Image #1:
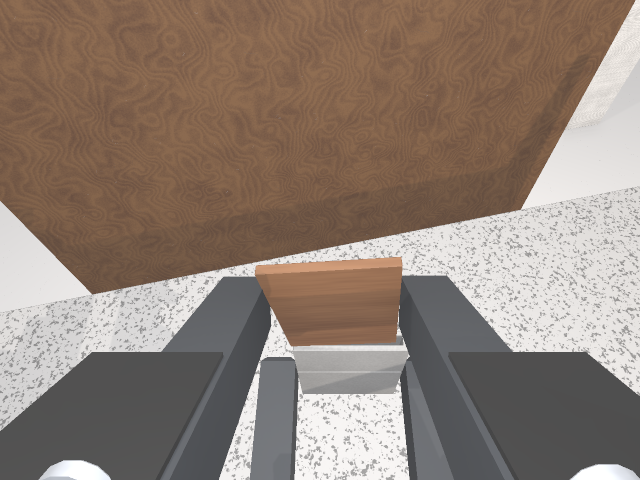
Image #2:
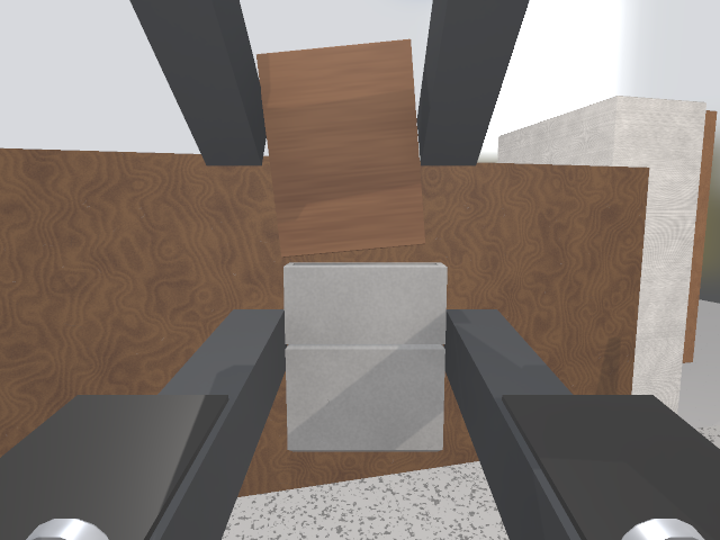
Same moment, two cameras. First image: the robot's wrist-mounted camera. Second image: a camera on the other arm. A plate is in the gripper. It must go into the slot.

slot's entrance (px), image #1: (350, 340)
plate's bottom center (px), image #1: (342, 340)
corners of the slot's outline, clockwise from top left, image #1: (299, 335), (402, 335), (403, 345), (298, 345)
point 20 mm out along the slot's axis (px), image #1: (352, 311)
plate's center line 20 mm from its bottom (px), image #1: (337, 313)
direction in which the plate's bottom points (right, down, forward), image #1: [0.12, 0.60, 0.79]
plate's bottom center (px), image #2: (353, 250)
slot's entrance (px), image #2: (365, 263)
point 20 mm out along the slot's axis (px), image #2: (365, 180)
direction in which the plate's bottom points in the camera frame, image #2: [0.09, 0.98, 0.16]
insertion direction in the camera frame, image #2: [0.00, 0.99, 0.12]
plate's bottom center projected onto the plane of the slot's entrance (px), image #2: (353, 264)
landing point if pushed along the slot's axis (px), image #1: (342, 345)
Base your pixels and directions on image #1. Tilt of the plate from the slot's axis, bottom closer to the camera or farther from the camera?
farther
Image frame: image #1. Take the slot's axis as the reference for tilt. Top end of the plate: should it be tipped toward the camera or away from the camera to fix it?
away
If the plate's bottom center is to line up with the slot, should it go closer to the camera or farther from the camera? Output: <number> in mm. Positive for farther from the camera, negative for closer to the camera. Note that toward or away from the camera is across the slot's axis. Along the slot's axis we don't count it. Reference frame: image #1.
1.9
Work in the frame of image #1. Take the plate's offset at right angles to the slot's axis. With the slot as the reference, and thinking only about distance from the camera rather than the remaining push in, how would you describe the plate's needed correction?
Further from the camera
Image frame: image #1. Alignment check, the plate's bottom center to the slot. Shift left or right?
right
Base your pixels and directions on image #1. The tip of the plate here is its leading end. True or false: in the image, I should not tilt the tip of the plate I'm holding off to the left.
False
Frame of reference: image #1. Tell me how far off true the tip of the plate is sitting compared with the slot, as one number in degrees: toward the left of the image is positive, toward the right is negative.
-5°
